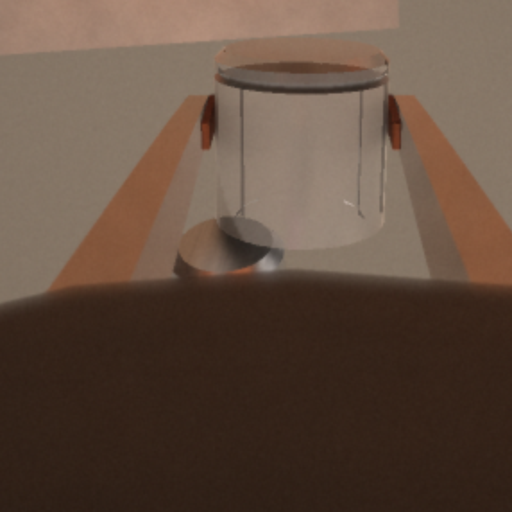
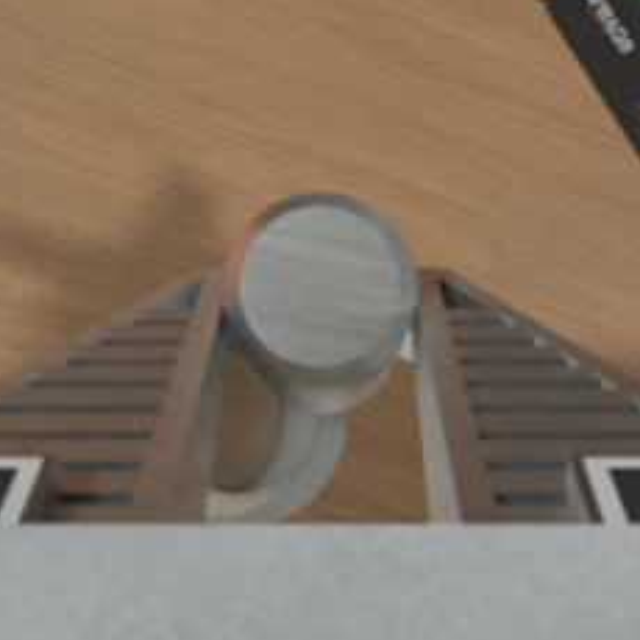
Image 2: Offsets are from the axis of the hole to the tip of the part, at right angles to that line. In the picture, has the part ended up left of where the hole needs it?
No
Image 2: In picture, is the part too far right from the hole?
Yes
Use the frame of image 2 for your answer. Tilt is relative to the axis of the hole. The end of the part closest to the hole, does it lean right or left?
It leans right.
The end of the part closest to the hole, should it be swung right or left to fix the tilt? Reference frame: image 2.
It should be swung left.
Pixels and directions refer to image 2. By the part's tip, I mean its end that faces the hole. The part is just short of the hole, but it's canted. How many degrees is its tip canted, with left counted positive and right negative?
-14°
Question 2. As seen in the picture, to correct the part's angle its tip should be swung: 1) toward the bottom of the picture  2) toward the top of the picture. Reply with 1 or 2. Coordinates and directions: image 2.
2
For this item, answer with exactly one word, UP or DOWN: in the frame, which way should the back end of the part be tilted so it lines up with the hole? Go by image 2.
DOWN
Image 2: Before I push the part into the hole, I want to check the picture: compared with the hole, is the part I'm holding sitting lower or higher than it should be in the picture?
higher
